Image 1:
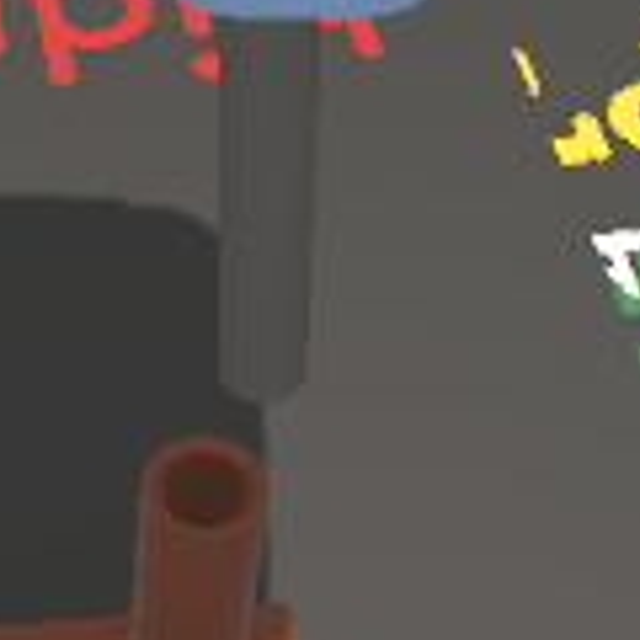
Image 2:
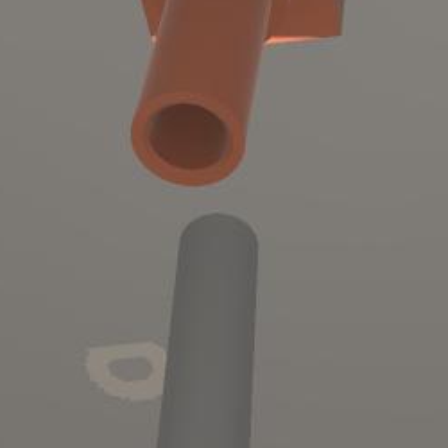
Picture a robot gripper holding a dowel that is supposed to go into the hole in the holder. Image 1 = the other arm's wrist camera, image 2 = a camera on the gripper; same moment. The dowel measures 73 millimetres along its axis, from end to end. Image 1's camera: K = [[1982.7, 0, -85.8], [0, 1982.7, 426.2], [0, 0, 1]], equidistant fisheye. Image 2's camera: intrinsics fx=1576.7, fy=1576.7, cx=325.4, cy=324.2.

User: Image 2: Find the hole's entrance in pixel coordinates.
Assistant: [187, 139]
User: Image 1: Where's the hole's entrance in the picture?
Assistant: [205, 486]
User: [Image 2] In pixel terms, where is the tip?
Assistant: [218, 246]
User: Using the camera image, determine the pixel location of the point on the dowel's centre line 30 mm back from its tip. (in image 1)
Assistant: [268, 106]
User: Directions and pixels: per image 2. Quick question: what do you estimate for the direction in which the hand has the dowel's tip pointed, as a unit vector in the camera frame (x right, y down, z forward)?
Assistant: [-0.01, -0.62, 0.78]
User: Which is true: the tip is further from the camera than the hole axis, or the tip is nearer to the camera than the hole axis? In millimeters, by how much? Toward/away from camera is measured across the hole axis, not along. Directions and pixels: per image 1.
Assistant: Further, 4.8 mm
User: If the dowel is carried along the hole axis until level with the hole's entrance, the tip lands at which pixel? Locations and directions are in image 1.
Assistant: [252, 450]
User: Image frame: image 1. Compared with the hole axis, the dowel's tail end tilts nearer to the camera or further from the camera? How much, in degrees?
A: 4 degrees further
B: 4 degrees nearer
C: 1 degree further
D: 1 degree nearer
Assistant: A
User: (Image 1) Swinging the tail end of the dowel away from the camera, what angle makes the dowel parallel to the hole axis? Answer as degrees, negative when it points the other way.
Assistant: -4
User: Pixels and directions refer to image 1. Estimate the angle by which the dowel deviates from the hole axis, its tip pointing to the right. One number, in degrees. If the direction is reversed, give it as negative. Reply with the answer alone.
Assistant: 4
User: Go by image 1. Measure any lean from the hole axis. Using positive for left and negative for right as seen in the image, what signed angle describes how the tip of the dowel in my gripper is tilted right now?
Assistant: -4°
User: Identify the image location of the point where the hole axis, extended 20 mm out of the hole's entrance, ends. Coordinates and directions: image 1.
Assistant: [219, 348]
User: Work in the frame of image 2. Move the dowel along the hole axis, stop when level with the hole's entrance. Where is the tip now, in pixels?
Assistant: [232, 174]
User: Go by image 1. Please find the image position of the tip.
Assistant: [262, 370]
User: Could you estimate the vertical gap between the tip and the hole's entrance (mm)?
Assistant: 12.0 mm
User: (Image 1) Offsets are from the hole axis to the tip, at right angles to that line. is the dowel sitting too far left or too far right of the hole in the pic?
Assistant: too far right
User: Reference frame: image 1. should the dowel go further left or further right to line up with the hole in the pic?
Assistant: further left
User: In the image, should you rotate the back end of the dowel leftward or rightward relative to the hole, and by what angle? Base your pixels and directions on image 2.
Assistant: Leftward, 4°
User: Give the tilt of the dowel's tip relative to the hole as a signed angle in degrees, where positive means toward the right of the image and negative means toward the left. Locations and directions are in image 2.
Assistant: -4°
